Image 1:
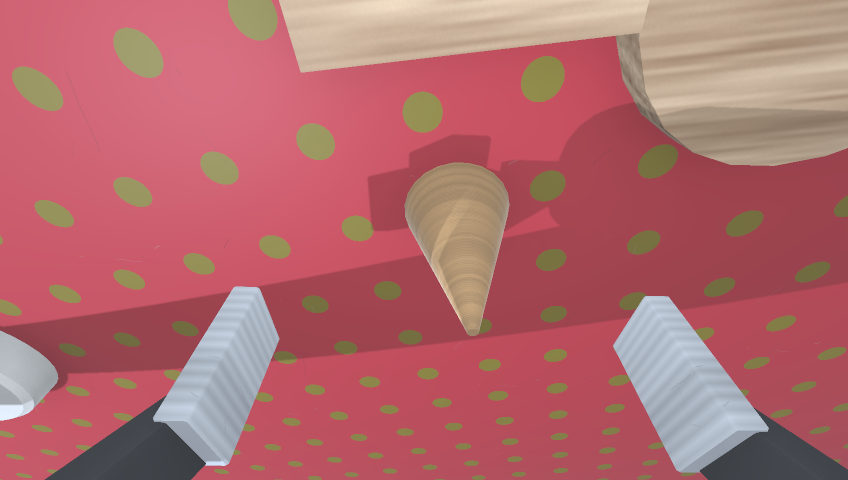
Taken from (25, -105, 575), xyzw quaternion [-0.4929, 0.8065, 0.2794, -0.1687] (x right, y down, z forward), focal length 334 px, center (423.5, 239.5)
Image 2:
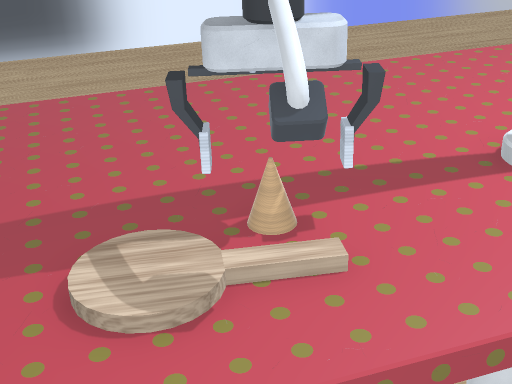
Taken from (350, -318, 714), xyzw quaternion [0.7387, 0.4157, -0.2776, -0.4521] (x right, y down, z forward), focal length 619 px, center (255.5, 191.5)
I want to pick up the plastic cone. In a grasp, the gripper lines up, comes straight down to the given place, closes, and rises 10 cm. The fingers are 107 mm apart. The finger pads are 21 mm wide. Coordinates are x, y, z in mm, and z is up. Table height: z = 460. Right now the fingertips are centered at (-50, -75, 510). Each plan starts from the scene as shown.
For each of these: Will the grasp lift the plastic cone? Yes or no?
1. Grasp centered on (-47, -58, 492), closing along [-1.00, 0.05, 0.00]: No
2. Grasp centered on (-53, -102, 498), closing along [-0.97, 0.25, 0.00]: No
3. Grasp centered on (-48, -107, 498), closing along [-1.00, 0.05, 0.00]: No
